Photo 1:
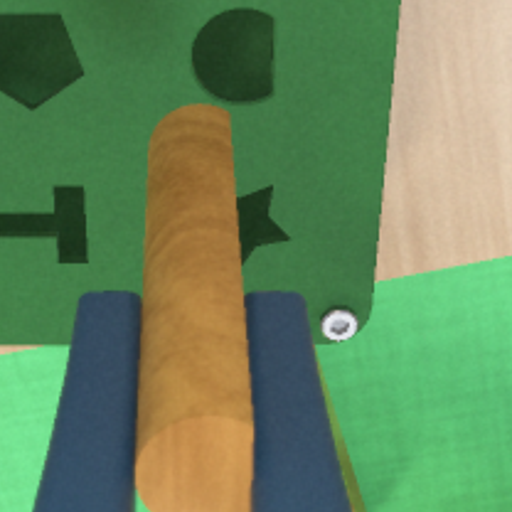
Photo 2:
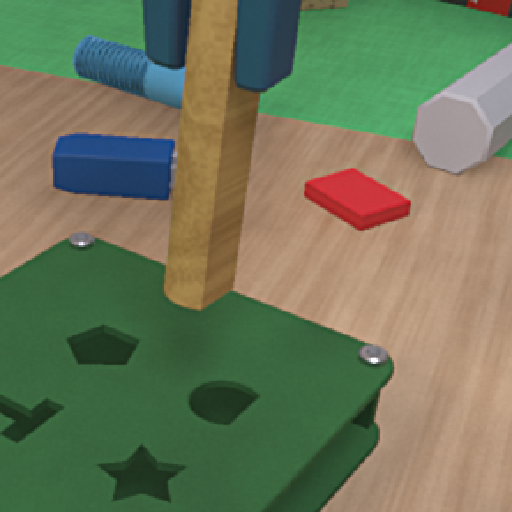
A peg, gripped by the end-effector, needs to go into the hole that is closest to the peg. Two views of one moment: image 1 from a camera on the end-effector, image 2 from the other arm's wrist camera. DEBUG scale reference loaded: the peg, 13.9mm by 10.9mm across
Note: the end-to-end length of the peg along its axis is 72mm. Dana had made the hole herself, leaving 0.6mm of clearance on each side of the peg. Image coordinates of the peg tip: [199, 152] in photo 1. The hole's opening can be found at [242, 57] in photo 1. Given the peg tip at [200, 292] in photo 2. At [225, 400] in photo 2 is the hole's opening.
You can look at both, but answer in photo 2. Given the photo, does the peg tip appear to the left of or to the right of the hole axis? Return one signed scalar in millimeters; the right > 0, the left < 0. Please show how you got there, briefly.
Tip at [200, 292], hole at [225, 400]
Gap along the axis ≈ 24.6 mm
Pushed straight in, it lands at [193, 394]
Its miss has a component of 32.8 px to the left
Scale that way ≈ 4.88 px/mm
Offset = 32.8 / 4.88 = 6.7 mm
Answer: -6.7
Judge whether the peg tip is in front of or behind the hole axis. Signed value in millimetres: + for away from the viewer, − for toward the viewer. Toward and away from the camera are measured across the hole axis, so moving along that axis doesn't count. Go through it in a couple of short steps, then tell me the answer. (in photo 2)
Photo 2: tip at [200, 292], hole at [225, 400]
Photo 1: tip at [199, 152], hole at [242, 57]
Let g be the gap along the axis, d the offset away from photo 2's camera, and s the offset to the right in photo 2
s ≈ -6.7 mm
In photo 2 it looks 20.3 mm out along the axis: 0.8 g + 0.61 d + 0.01 s = 20.3
In photo 1 it looks 12.0 mm out along the axis: 0.43 g - 0.82 d - 0.39 s = 12.0
Solving: g = 24.4 mm, d = 1.4 mm
Answer: 1.4
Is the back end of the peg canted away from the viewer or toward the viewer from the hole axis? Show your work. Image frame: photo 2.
If it were straight, the peg would be seen about 58° from end-on
It's seen about 62° from end-on
Its back end leans 62 - 58 = 4° away from the viewer, so its tip points toward the viewer
Answer: Away
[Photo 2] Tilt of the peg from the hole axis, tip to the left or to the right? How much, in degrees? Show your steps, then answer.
Tip at [200, 292]
50 mm back along its center line: [231, 24]
If it were straight, that would be at [218, 29]
The difference has a component of 12.6 px to the right
At about 6.11 px/mm, that's 12.6 / 6.11 = 2.1 mm
Its back end leans asin(2.1 / 50) = 2° that way, so its tip points to the left
Answer: Left, 2°
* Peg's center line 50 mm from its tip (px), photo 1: [205, 351]
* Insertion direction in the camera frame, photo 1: [0.00, -0.61, 0.79]
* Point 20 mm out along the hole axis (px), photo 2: [233, 318]
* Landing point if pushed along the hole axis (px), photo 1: [198, 71]
